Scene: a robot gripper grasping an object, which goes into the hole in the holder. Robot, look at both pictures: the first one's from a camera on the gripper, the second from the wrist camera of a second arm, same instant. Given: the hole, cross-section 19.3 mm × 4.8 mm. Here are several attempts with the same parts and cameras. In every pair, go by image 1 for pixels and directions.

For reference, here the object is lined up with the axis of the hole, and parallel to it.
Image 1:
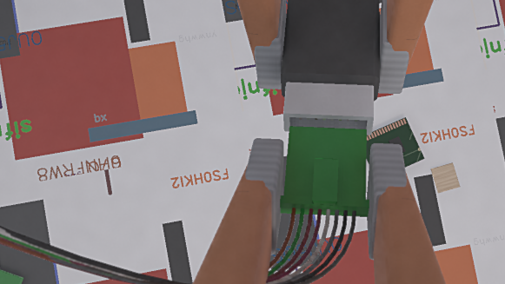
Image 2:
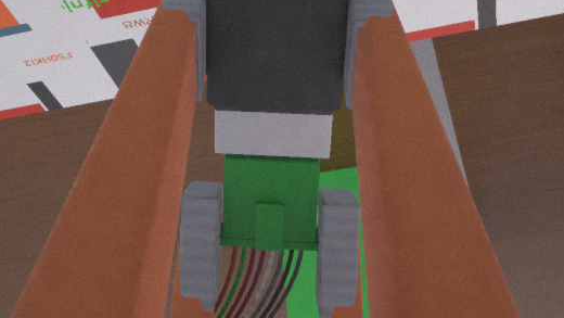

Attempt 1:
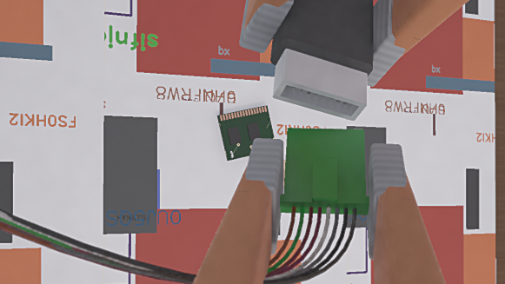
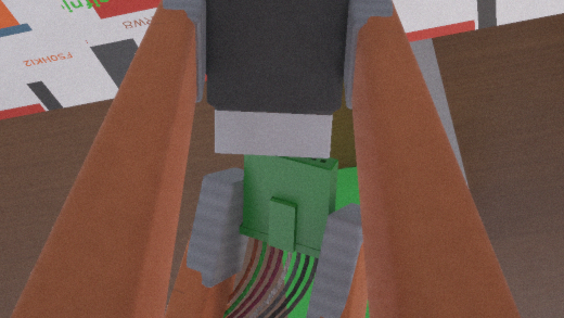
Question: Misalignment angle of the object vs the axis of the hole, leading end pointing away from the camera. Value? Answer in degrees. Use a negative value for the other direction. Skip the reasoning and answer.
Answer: +3

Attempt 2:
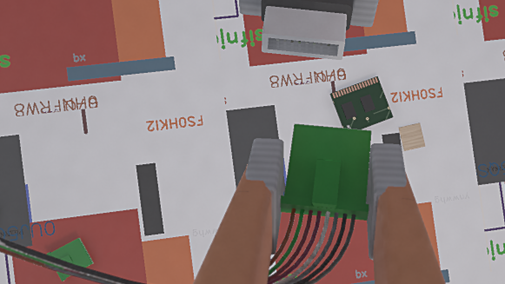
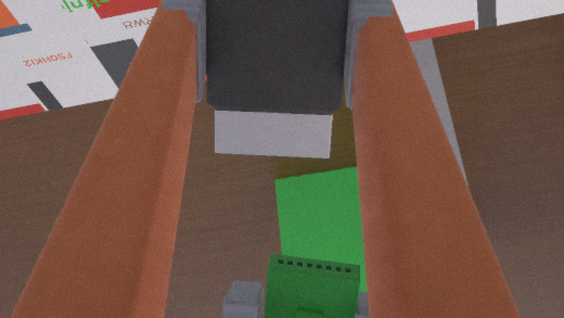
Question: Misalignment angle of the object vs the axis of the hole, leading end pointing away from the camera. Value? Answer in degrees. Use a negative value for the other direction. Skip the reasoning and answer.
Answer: -2
